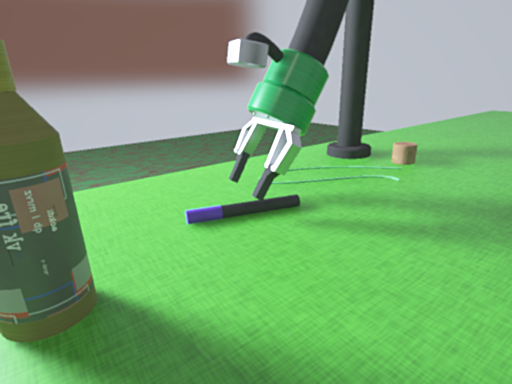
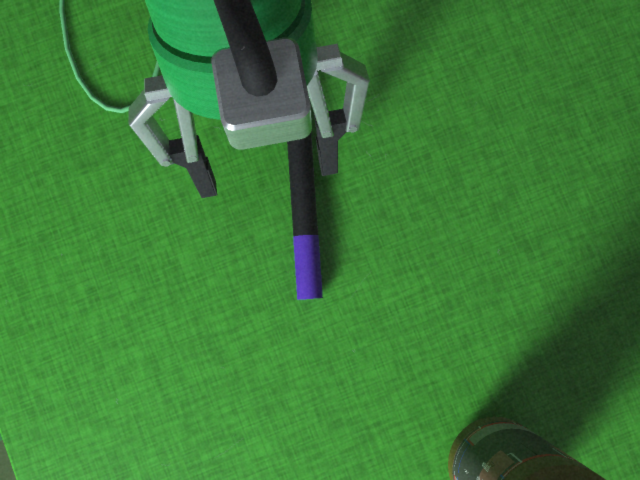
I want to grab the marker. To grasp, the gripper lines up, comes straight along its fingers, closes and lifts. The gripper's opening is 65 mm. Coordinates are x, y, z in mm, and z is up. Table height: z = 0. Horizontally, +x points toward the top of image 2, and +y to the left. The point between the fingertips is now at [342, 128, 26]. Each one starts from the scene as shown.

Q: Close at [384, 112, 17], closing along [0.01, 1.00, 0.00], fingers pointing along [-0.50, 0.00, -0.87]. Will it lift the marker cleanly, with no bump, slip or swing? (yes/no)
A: no

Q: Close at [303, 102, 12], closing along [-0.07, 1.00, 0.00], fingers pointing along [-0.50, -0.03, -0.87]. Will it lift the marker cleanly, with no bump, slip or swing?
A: Yes

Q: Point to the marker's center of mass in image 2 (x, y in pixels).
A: [302, 190]
